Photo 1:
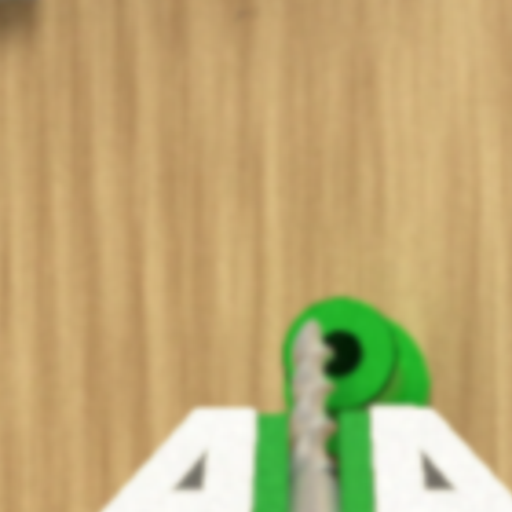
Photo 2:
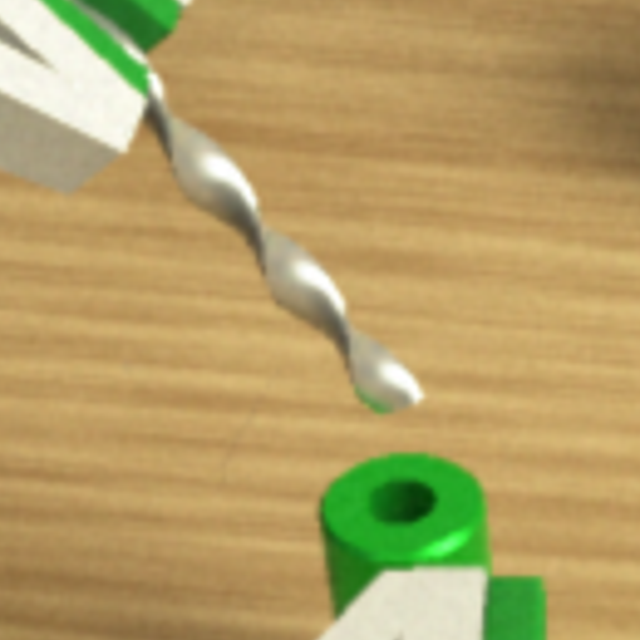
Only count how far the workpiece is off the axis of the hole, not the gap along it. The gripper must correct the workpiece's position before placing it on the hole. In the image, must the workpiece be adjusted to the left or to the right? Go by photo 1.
To the right

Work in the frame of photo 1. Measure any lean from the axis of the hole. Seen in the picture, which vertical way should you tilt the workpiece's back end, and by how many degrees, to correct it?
Up, 29°

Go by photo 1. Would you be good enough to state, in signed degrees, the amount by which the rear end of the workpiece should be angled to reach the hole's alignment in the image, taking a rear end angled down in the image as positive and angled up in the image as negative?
-29°

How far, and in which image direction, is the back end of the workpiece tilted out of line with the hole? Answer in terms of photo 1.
6° to the right

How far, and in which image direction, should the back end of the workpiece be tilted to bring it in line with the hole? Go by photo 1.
6° to the left

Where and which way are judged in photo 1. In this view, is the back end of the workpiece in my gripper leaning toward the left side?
No
